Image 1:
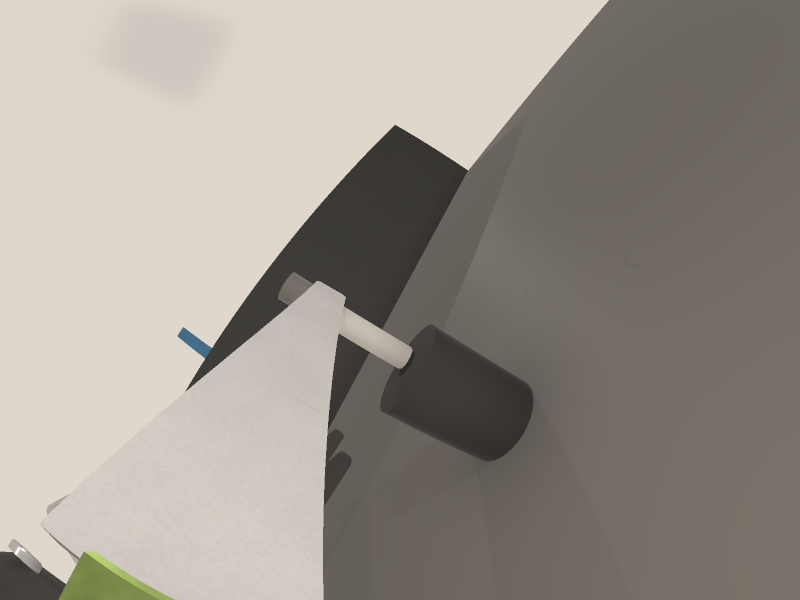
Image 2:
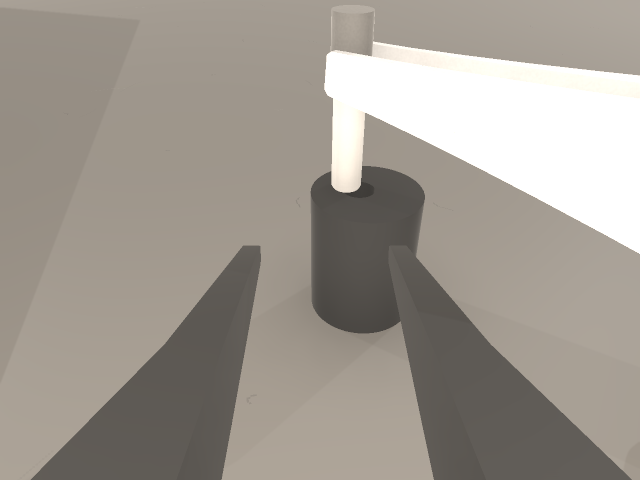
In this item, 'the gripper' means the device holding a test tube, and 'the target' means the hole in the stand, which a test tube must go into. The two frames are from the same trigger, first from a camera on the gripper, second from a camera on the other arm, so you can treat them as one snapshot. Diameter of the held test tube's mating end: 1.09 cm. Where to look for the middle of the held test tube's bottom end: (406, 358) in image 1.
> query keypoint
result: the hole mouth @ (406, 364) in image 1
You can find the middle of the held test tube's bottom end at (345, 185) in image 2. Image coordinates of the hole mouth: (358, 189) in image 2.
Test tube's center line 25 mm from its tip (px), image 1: (356, 329)
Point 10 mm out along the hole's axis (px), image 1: (386, 352)
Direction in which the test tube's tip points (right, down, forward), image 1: [0.84, 0.52, 0.12]
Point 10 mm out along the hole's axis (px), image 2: (360, 165)
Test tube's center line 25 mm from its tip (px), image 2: (348, 121)
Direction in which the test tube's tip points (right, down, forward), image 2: [-0.01, 0.81, 0.58]
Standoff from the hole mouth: 0 mm
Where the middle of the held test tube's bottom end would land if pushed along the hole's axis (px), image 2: (345, 186)
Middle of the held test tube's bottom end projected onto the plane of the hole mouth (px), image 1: (406, 358)

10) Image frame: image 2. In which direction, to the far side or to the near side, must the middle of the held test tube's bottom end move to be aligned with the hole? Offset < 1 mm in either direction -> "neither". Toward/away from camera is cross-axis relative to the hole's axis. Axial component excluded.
Near side

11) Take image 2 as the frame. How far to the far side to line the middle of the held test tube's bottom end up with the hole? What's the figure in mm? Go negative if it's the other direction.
-2

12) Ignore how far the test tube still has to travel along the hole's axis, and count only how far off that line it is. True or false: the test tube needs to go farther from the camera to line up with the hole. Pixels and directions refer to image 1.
False

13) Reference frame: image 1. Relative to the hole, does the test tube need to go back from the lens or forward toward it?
Forward toward the lens, 5 mm.

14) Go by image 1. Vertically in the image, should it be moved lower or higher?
Lower

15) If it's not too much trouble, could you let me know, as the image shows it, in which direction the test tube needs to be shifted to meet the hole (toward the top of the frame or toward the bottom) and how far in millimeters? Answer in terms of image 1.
Toward the bottom of the frame, 2 mm
